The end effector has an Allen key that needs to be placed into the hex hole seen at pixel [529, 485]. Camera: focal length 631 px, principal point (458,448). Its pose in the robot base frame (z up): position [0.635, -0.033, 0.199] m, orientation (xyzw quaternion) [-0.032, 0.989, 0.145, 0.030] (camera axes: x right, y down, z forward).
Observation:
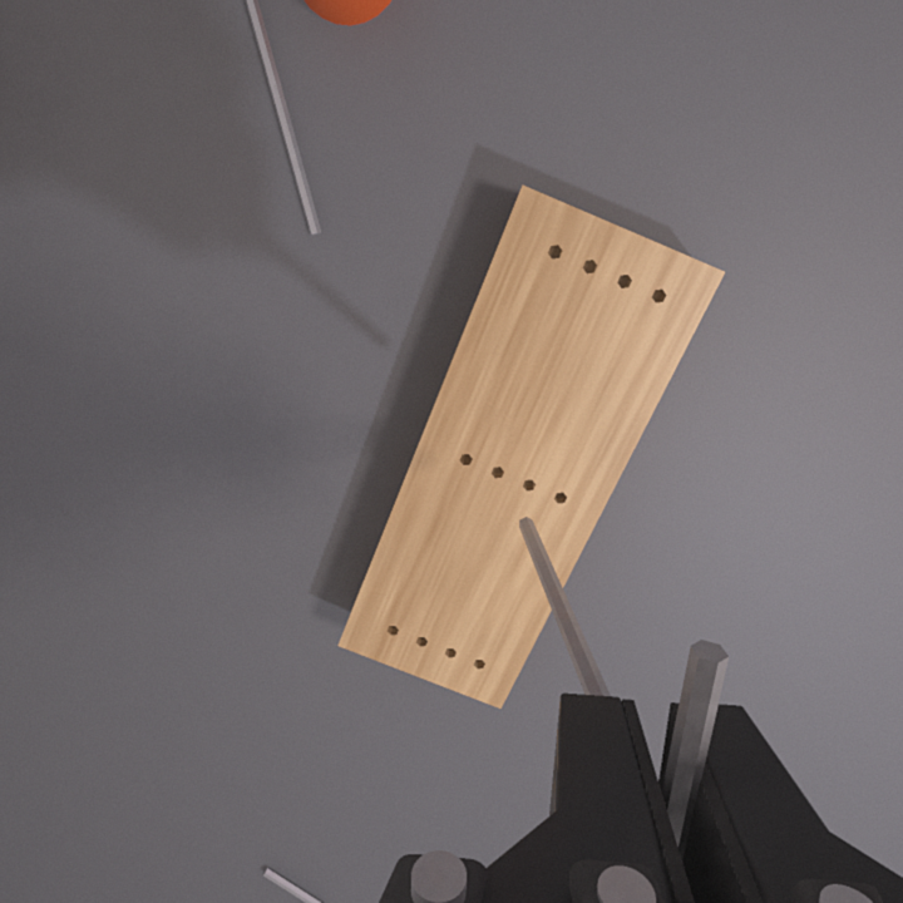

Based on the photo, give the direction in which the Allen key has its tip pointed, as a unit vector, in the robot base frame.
[0.17, -0.07, -0.98]
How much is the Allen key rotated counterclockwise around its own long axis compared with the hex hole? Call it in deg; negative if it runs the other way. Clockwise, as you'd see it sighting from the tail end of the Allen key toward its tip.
+20
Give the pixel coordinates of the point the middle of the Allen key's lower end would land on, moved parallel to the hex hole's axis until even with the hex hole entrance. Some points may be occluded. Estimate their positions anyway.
(520,466)
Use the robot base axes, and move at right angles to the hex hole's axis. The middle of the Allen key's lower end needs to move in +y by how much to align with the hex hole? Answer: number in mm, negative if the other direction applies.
+5.8
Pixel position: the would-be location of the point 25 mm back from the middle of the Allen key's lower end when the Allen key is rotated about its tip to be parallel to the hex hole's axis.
(529,573)
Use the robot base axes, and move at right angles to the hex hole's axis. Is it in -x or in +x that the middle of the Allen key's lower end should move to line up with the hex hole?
-x
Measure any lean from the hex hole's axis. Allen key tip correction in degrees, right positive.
9
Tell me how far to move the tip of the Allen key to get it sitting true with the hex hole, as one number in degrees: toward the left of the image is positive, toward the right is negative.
-9°
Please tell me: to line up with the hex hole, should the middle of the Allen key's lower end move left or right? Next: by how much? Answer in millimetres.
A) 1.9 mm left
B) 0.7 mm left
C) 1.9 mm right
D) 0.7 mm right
C
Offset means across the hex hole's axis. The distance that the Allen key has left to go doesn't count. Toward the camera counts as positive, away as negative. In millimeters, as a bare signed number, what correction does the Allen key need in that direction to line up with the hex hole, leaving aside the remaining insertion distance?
-6.2
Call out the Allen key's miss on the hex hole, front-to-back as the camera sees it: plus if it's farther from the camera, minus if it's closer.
-6.2 mm
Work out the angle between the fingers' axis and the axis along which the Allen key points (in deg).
10
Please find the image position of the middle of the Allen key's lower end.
(525,522)
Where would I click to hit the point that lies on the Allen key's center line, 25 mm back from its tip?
(550,582)
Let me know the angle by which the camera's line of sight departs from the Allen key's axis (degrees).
30
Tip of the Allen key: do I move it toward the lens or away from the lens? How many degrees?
Away from the lens, 6°
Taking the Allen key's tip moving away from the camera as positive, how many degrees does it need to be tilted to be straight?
6°
